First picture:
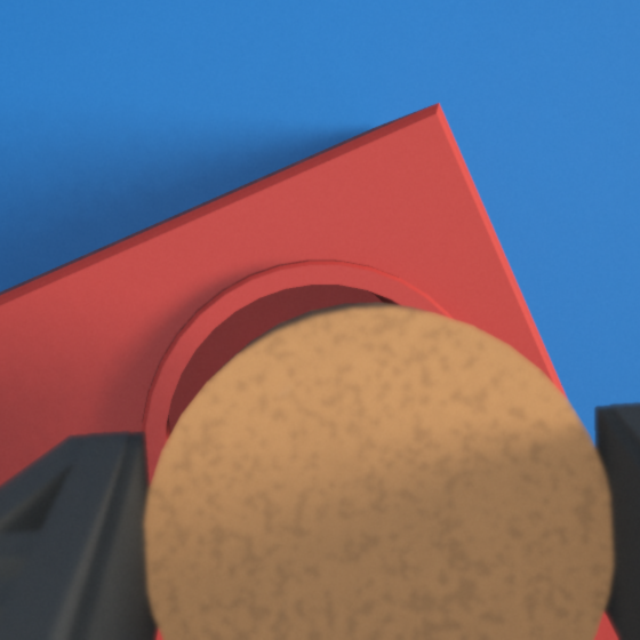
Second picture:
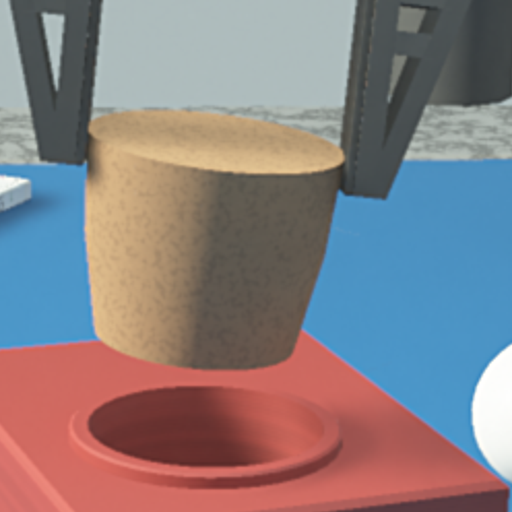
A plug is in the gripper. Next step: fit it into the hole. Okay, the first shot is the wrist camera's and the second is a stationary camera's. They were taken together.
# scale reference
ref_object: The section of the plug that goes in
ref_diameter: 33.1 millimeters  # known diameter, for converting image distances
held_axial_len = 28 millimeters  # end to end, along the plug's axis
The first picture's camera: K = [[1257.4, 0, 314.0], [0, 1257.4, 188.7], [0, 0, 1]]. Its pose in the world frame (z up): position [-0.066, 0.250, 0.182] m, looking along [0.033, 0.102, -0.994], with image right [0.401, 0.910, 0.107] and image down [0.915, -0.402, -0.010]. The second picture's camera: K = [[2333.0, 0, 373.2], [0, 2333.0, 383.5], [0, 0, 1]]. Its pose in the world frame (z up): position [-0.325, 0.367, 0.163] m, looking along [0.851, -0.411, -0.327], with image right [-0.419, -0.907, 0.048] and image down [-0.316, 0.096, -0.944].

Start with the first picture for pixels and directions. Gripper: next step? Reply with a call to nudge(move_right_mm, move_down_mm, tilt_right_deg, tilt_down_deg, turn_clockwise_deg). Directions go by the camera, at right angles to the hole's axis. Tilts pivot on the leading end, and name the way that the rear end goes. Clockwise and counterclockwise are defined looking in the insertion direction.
nudge(-1.9, 0.7, 5, -1, 0)
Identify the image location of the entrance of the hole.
(322, 441)
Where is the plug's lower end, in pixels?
(357, 459)
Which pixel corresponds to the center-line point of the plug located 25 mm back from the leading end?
(376, 531)
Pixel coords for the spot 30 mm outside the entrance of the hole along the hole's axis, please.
(363, 509)
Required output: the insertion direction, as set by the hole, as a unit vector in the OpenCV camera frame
[-0.11, 0.01, 0.99]
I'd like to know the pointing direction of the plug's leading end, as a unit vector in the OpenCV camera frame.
[-0.02, -0.01, 1.00]
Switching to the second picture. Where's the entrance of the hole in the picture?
(206, 424)
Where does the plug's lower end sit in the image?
(194, 338)
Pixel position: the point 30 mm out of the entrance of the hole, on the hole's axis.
(211, 219)
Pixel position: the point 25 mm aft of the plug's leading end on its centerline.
(214, 164)
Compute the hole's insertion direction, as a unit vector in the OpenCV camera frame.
[-0.05, 0.94, 0.33]
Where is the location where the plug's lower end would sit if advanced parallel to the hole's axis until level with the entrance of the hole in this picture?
(192, 426)
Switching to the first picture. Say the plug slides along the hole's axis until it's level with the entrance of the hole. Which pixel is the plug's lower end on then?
(340, 434)
